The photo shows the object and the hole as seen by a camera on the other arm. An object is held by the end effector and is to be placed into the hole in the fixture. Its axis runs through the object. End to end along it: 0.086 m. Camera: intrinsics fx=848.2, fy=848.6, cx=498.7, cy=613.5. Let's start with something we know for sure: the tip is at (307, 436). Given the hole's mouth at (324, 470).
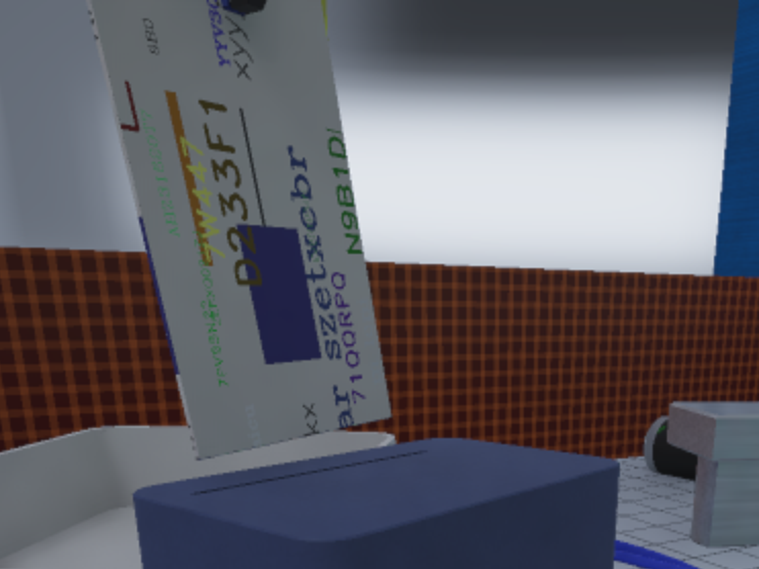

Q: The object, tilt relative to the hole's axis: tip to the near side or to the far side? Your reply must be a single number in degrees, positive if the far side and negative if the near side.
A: -5.0

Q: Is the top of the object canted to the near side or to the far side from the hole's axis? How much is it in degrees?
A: 5.0° to the far side

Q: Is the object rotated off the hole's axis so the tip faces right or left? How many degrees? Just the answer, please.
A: 7.8° right

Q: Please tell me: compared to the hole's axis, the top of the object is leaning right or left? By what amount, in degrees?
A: 7.8° left

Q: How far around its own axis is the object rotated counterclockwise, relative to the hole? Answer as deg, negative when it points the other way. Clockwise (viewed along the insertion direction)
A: 9.2

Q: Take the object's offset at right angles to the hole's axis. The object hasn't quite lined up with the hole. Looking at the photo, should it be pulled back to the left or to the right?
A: It should be pulled back to the right.

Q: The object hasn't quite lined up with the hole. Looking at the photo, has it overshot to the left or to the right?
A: It has overshot to the left.

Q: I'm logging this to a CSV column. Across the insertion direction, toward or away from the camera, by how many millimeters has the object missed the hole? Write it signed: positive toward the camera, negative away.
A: -9.0

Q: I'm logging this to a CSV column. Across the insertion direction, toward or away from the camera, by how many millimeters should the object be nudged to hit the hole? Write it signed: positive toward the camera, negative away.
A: 9.0
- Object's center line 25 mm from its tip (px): (279, 295)
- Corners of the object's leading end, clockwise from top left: (202, 459), (384, 418), (388, 418), (206, 458)
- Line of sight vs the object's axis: 86.7°
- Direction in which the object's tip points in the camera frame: [0.14, 0.95, 0.29]
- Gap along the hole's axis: 0.48 cm
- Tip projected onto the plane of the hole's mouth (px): (309, 461)
